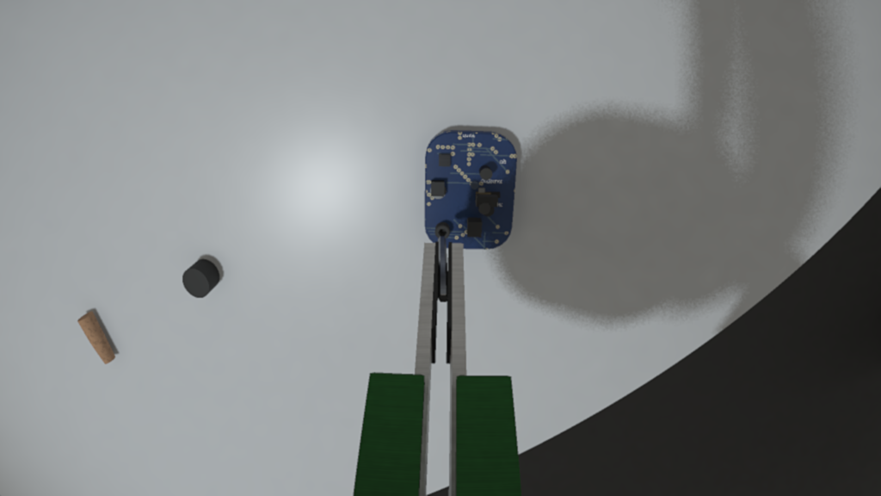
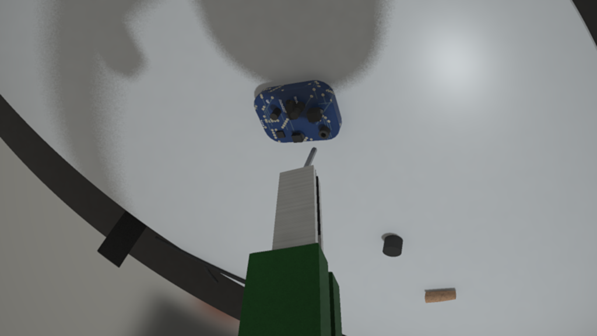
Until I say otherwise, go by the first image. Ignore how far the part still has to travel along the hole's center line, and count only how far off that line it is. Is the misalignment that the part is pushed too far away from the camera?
No
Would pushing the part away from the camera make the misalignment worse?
No
